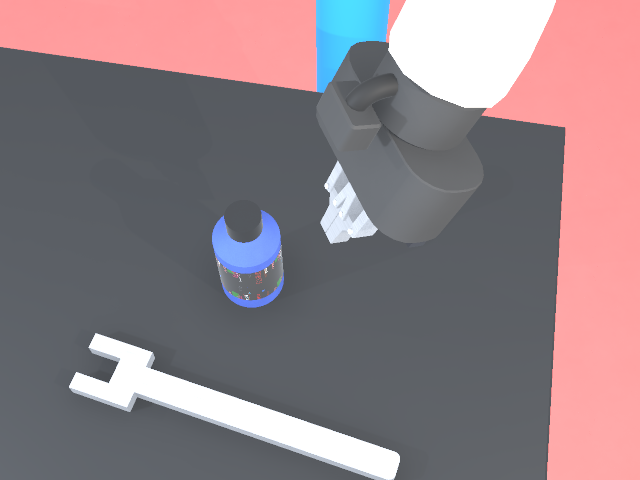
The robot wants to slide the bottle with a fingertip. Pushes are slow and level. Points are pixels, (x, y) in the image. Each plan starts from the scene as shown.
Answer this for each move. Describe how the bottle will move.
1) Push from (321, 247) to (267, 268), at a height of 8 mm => It slides along, and stays upright.
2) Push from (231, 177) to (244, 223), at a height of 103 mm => It starts to tip over.
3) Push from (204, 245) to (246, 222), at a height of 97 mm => It starts to tip over.
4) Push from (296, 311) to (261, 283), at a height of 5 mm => It slides along, and stays upright.
